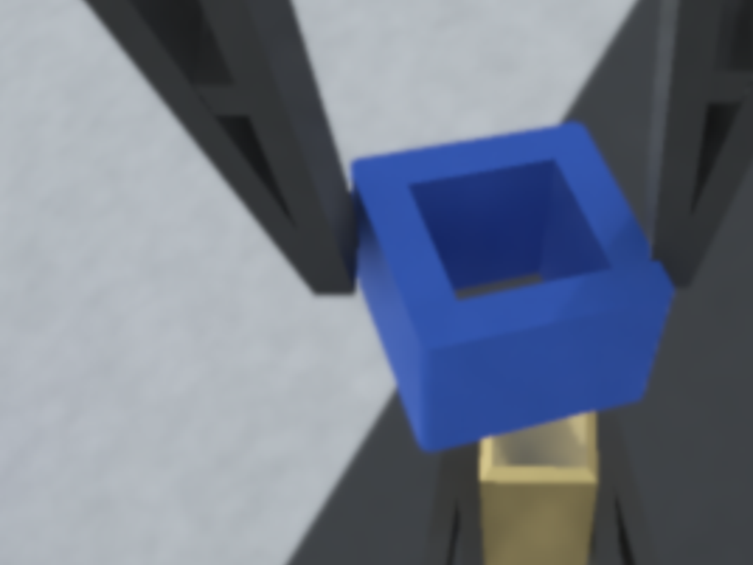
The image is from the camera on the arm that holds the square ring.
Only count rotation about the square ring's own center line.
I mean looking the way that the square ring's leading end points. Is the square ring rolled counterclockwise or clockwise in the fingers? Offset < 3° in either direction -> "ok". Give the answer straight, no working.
counterclockwise
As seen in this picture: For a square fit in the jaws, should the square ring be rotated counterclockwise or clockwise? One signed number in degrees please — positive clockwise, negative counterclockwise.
20.5
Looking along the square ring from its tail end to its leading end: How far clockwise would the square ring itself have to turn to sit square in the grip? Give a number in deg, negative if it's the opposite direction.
20.5
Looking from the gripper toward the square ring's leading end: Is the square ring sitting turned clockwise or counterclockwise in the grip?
counterclockwise
